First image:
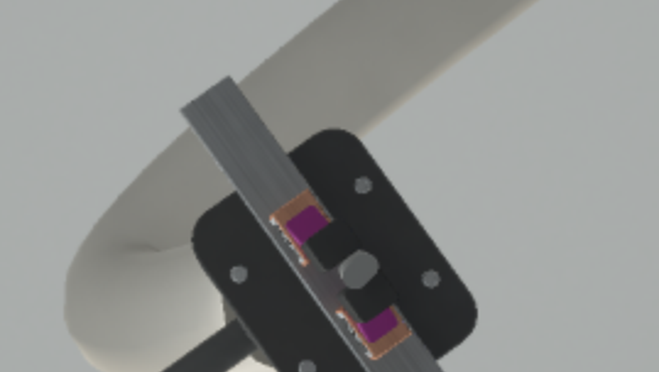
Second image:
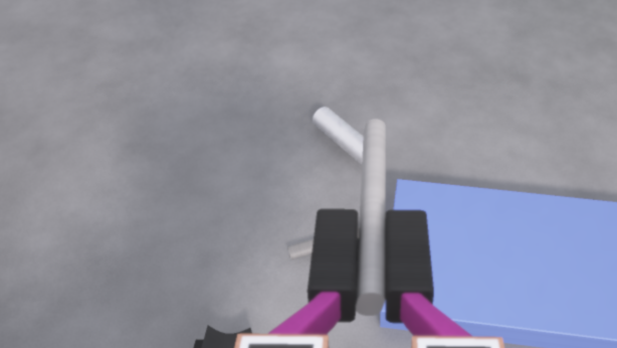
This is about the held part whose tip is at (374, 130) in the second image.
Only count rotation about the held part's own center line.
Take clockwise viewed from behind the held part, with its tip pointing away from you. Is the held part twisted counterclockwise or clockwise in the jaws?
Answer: clockwise
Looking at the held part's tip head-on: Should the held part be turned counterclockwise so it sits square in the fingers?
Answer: no
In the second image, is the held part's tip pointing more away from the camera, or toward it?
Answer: away
